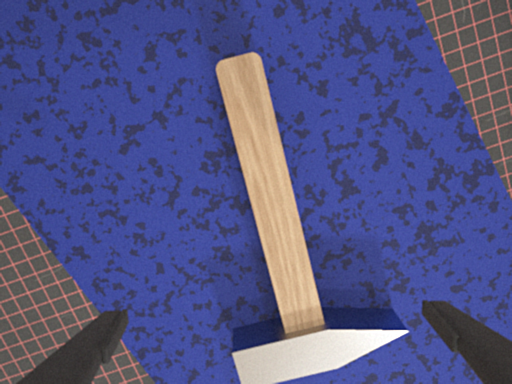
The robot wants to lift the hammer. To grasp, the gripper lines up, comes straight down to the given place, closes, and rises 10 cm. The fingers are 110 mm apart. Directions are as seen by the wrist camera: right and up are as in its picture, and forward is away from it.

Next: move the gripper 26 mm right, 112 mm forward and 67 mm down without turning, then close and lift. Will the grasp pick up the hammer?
No.

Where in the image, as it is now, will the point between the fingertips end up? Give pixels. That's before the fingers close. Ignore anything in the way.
(307, 366)

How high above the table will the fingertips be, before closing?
12 mm
